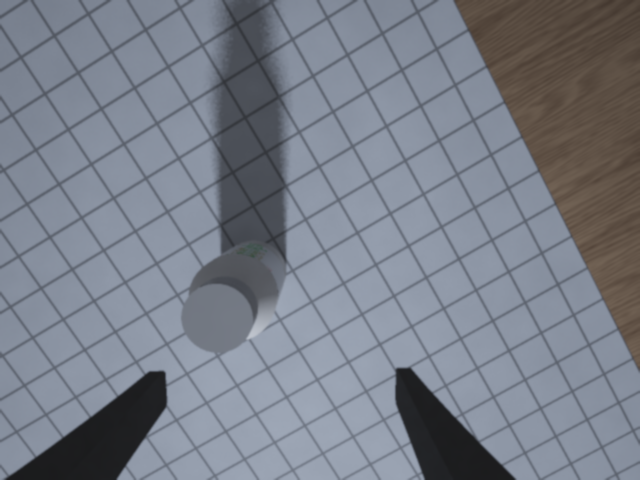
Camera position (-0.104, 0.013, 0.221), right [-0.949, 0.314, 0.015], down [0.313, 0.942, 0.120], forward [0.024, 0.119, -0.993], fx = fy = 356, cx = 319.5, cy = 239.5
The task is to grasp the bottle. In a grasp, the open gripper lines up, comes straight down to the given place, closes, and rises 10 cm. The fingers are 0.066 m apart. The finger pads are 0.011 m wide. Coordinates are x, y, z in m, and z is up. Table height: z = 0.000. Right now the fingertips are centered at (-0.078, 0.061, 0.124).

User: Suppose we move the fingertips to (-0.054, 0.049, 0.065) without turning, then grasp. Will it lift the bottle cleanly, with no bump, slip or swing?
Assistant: Yes

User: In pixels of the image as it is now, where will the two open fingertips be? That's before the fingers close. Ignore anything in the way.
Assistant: (161, 309) and (308, 307)

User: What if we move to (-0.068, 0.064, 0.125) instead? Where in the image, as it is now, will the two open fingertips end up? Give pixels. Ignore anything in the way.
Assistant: (138, 409) and (368, 405)

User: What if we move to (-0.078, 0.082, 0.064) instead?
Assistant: (236, 358) and (379, 356)

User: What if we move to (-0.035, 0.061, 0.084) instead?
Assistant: (108, 366) and (273, 364)
